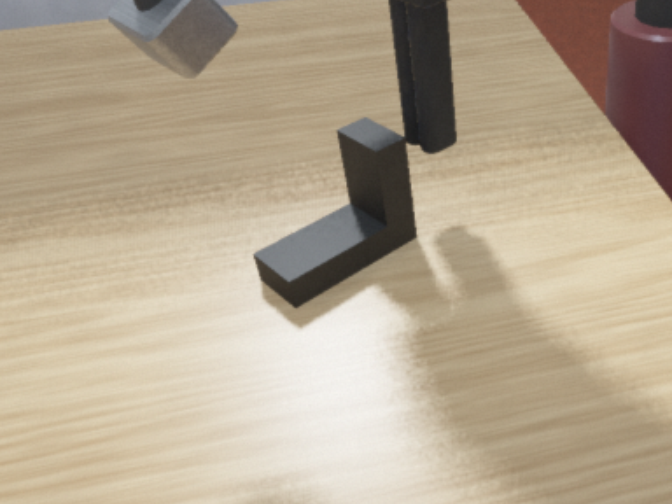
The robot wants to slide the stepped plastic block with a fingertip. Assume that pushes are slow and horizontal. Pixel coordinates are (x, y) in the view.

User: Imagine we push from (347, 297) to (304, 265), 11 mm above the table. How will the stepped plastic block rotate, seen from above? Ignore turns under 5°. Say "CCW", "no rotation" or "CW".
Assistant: CW
